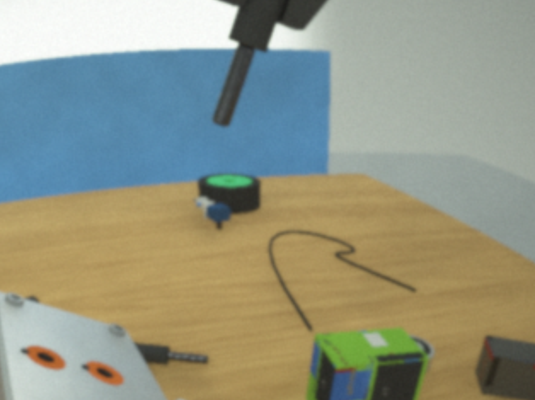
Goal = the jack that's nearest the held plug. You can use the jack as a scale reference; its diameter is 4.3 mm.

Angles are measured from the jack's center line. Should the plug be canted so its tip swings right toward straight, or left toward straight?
Left
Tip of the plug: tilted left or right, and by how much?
Right by 6°
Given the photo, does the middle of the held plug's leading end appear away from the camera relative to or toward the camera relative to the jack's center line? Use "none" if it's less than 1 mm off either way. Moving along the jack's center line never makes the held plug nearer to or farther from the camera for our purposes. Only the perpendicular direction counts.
away
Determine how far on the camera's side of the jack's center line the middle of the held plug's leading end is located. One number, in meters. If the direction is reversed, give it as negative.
-0.0032
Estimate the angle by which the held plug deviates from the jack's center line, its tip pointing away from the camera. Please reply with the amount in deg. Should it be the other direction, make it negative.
+10
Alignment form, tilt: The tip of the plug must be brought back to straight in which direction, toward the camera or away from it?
The tip must be brought back 10° toward the camera.
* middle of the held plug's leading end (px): (219, 124)
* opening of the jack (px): (104, 373)
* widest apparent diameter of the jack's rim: 19 px
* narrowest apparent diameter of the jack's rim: 8 px
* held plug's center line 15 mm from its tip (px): (242, 58)
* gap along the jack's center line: 0.0604 m
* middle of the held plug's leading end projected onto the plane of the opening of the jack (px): (104, 366)
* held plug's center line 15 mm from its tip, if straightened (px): (248, 63)
